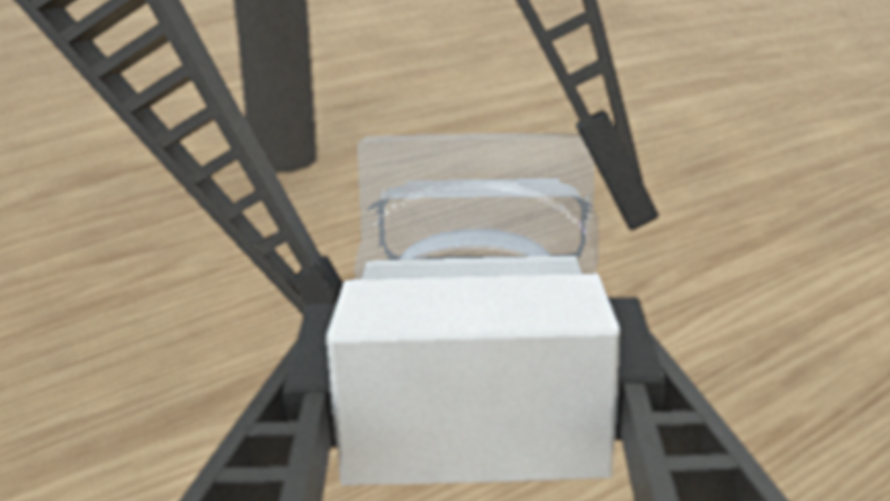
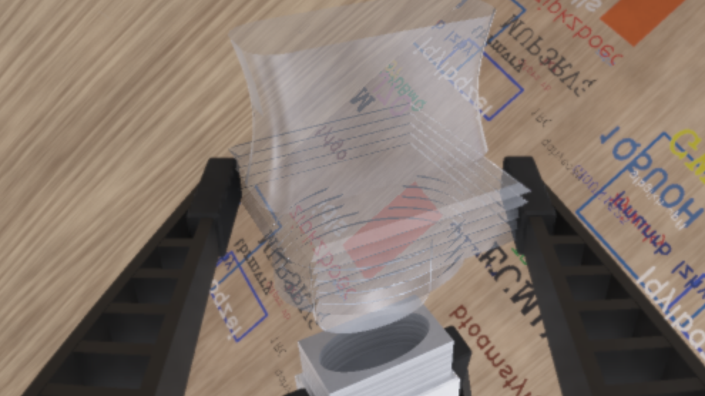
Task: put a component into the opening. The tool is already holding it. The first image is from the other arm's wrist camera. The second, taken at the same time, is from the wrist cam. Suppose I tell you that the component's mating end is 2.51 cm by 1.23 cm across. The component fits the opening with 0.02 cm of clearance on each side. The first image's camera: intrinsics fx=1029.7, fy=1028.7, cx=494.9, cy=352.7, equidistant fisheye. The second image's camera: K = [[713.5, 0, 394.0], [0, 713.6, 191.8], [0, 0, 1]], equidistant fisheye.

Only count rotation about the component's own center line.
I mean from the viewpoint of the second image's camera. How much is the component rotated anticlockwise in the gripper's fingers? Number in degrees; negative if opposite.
+27
